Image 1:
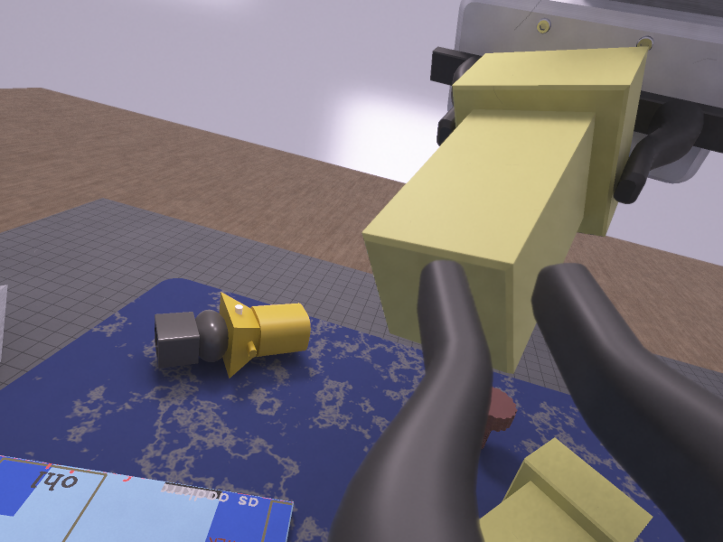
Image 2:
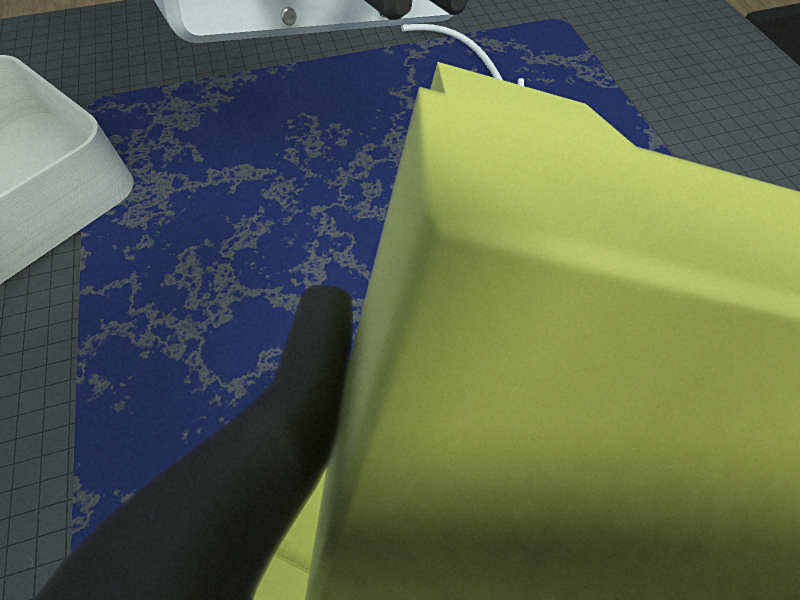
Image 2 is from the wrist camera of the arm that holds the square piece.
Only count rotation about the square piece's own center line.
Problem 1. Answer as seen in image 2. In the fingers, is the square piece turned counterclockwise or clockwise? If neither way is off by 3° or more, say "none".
clockwise
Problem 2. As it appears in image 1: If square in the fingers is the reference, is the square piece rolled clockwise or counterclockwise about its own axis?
counterclockwise
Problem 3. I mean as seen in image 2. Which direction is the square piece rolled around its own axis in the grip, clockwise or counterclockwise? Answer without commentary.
clockwise
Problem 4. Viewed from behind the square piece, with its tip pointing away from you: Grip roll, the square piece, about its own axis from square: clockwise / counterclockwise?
clockwise
